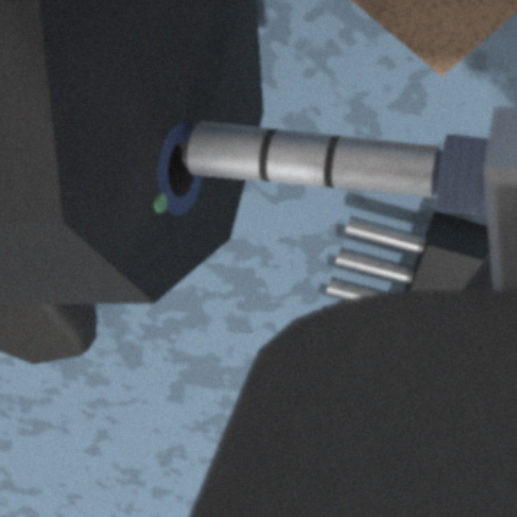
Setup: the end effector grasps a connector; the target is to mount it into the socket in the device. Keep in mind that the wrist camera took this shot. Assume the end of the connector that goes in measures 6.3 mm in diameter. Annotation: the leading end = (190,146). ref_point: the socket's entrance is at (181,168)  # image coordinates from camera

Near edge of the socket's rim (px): (167,169)
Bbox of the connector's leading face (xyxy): [182, 128, 197, 165]
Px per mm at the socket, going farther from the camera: 4.0
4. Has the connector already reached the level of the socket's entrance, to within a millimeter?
Yes
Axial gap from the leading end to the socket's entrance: 0.4 mm
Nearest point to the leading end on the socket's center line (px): (185,168)
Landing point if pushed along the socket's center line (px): (186,146)
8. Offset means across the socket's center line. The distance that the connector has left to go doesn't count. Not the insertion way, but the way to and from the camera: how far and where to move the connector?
1.1 mm closer to the camera
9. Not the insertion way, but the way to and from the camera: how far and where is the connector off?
1.1 mm too far from the camera
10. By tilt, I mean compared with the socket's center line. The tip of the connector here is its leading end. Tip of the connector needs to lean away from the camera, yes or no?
Yes
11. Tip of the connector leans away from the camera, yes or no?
No
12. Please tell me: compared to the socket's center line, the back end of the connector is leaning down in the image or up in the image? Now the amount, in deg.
6° down
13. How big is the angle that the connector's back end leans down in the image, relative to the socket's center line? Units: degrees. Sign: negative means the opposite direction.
6
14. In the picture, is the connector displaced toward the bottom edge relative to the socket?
No
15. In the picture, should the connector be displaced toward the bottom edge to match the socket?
Yes
